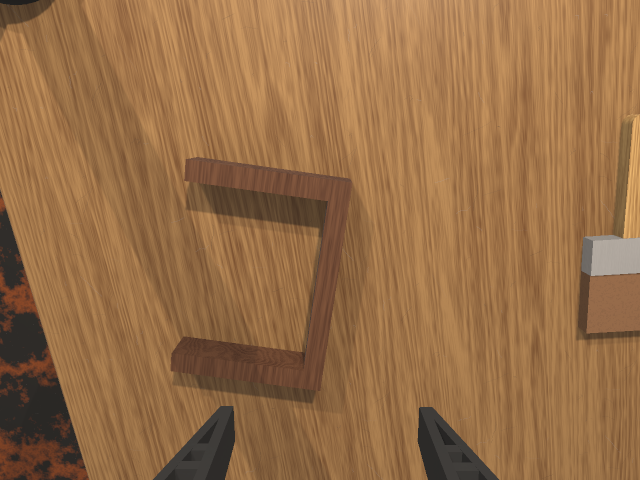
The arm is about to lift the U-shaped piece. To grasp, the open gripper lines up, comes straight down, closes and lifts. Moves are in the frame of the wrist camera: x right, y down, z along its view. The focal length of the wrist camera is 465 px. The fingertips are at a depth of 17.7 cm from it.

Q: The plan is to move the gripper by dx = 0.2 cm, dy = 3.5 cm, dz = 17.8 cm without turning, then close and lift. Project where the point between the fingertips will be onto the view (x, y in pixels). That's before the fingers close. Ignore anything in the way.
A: (326, 377)

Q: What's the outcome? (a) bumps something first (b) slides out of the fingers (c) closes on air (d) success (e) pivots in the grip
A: a

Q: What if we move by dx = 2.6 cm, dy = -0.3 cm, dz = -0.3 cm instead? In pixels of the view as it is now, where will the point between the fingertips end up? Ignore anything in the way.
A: (394, 419)

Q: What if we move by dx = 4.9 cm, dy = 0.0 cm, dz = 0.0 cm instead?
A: (454, 423)
